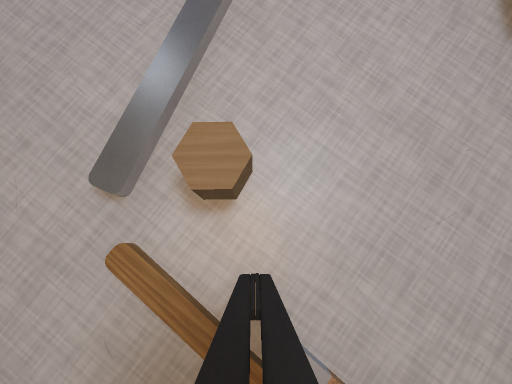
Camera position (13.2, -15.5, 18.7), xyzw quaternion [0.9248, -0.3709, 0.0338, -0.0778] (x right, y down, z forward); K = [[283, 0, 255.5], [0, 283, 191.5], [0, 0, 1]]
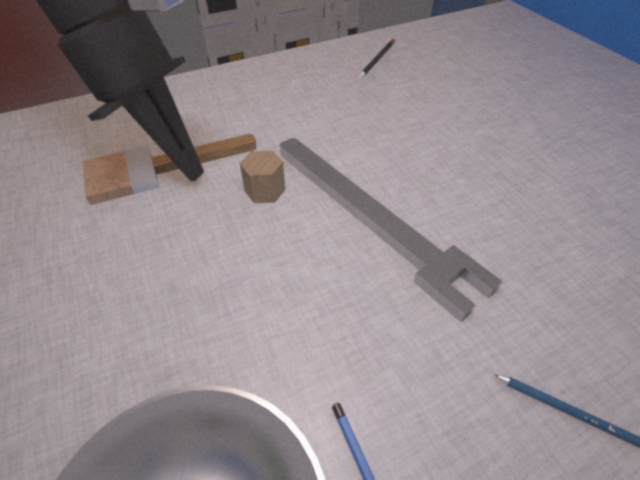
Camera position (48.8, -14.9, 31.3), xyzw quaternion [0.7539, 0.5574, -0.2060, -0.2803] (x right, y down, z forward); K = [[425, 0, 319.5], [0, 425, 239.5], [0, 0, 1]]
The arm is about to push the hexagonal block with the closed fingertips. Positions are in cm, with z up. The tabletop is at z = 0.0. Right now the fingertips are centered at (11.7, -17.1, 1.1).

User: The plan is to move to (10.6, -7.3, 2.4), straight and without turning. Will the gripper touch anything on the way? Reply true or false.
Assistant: false
